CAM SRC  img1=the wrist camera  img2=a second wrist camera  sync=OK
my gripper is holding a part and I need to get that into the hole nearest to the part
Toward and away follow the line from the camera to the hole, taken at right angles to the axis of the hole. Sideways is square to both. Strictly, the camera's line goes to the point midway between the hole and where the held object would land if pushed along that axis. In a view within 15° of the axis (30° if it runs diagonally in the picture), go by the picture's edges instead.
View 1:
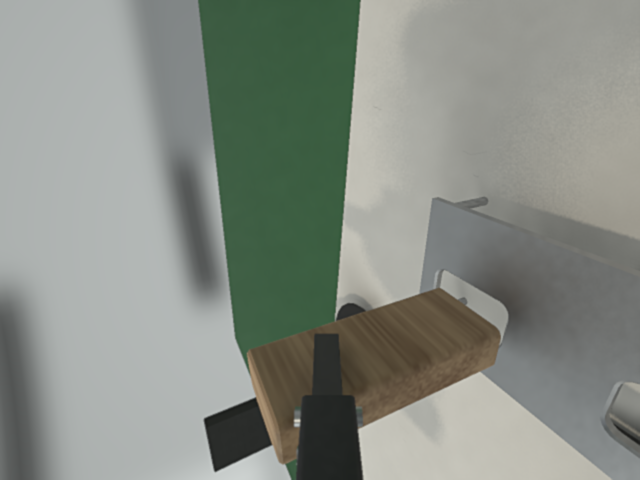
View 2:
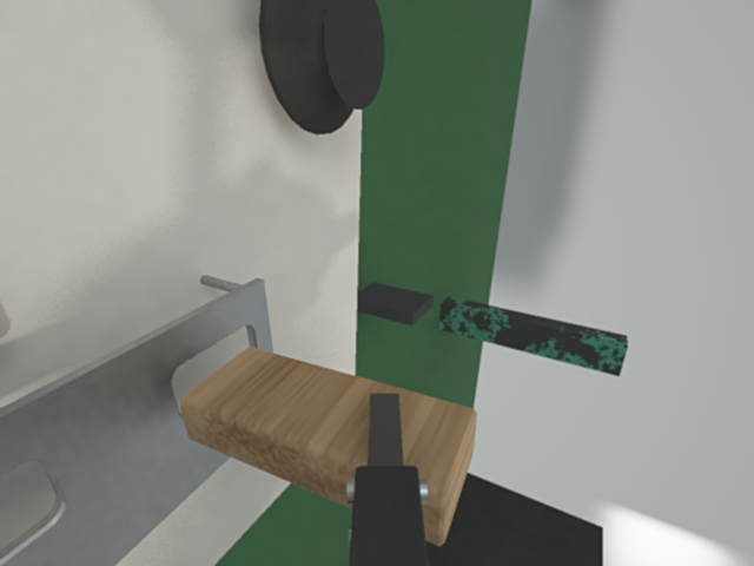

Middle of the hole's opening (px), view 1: (465, 306)
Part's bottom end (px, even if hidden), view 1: (464, 323)
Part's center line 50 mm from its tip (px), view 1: (375, 358)
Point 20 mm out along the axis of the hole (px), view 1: (436, 318)
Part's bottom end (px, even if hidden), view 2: (222, 389)
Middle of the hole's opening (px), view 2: (220, 369)
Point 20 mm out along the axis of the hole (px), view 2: (254, 383)
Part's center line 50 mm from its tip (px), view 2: (326, 425)
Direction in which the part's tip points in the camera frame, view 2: [-0.91, -0.15, 0.40]
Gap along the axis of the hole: 11.4 mm
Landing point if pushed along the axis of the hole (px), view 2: (203, 381)
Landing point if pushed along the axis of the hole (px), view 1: (480, 316)
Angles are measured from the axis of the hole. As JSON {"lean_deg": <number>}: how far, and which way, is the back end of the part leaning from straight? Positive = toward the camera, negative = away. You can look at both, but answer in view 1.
{"lean_deg": -3}
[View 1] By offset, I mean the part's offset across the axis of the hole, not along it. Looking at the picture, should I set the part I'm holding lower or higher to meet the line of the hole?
higher
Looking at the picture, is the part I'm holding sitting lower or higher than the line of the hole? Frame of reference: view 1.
lower
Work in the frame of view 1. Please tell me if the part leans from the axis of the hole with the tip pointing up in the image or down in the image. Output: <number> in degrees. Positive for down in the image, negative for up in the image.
1
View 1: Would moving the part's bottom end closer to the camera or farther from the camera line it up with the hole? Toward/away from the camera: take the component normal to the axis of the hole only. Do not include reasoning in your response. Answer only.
Farther
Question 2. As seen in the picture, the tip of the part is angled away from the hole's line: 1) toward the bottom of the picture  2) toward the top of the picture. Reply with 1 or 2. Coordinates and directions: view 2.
1
